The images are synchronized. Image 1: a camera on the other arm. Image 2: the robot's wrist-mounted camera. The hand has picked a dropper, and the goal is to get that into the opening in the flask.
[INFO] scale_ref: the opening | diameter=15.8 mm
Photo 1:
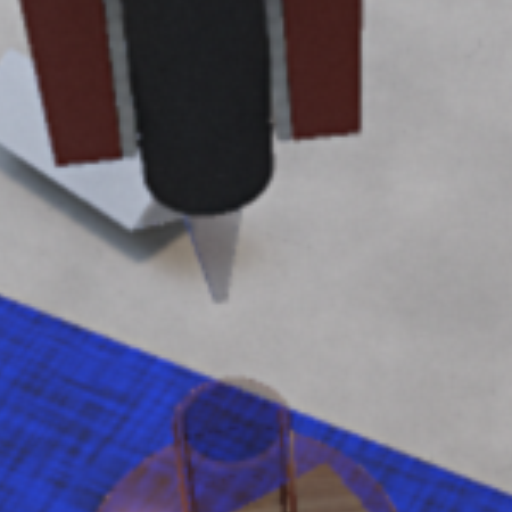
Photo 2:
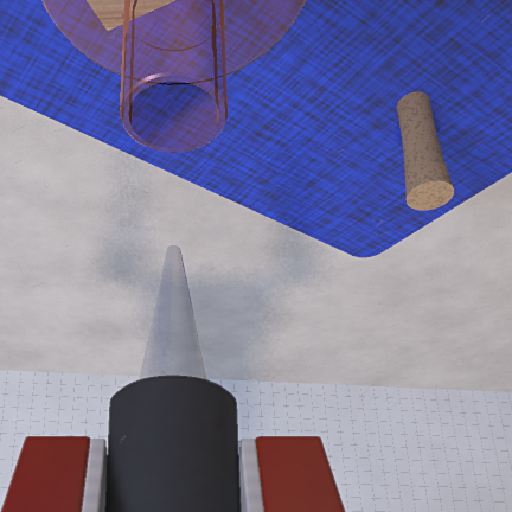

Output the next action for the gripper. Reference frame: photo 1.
It's lined up and straight, so slide it straight in.
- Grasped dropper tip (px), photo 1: (220, 298)
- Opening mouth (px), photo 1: (231, 422)
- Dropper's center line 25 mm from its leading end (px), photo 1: (209, 178)
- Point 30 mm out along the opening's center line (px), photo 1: (220, 296)
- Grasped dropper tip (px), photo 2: (173, 249)
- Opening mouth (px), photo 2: (173, 116)
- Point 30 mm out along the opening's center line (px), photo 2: (173, 259)
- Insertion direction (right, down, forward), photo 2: [0.00, -0.91, 0.42]
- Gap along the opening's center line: 2.86 cm
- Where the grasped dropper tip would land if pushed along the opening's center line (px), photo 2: (173, 113)
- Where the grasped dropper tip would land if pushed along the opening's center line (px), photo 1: (231, 418)
